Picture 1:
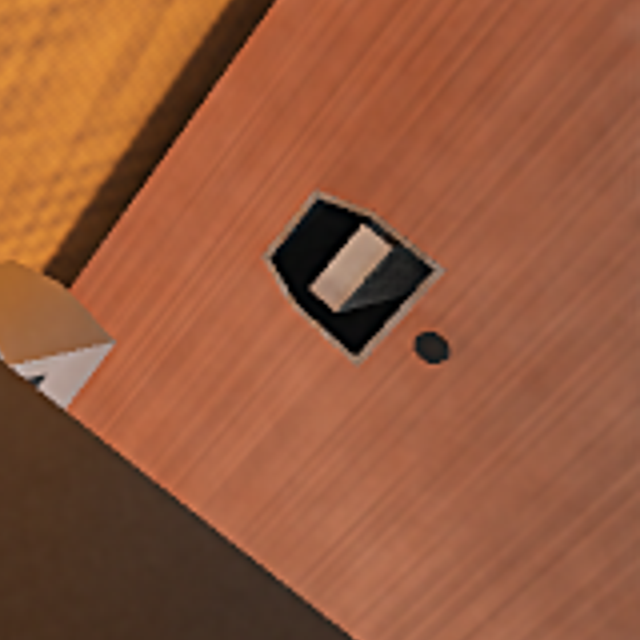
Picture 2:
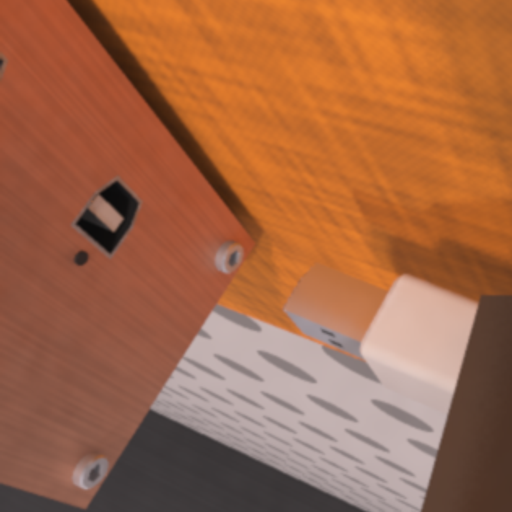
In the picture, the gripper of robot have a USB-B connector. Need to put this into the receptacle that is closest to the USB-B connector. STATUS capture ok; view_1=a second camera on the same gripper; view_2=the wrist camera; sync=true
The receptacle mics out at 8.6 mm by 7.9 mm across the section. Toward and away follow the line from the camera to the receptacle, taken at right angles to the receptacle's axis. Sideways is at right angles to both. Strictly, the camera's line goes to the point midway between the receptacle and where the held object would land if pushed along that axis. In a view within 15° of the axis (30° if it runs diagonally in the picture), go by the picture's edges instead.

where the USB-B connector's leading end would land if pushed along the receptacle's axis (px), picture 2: [111, 214]
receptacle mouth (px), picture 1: [342, 270]
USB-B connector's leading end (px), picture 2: [307, 296]
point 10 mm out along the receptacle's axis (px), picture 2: [172, 240]
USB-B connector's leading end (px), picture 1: [38, 337]
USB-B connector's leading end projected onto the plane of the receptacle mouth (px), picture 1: [341, 269]
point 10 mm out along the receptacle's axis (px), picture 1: [253, 290]

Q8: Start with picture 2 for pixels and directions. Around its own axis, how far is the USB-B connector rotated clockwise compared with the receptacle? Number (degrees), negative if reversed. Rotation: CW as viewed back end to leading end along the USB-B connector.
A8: 0

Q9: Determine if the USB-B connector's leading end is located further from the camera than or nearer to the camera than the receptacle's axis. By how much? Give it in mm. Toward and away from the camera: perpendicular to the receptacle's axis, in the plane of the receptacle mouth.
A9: 0.0 mm
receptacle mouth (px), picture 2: [111, 215]

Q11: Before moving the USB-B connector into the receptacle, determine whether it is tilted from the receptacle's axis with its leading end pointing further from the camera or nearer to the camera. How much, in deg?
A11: 0°
